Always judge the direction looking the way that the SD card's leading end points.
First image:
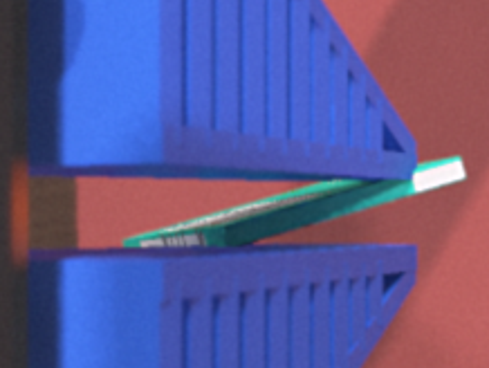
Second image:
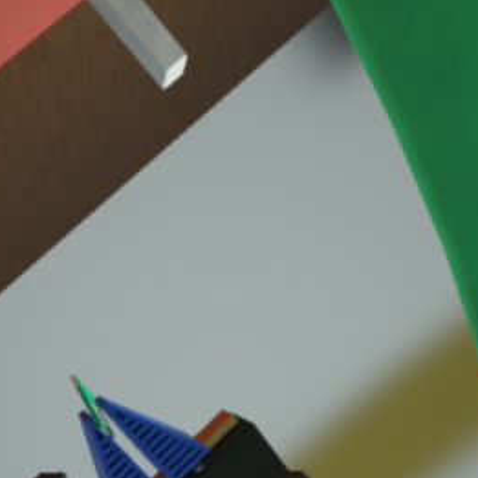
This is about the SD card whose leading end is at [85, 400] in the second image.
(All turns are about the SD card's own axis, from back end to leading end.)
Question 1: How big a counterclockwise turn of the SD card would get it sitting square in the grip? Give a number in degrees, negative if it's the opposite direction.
-15
